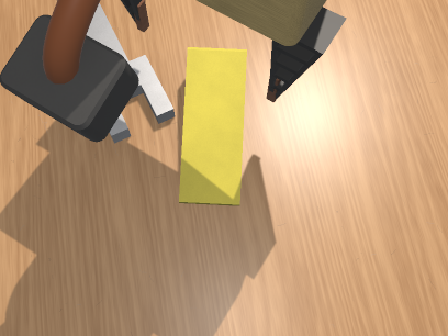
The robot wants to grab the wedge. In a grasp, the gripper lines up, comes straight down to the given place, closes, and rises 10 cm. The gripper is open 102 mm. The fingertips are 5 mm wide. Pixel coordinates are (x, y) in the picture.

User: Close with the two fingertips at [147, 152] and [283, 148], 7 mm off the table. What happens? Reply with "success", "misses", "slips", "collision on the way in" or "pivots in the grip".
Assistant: success
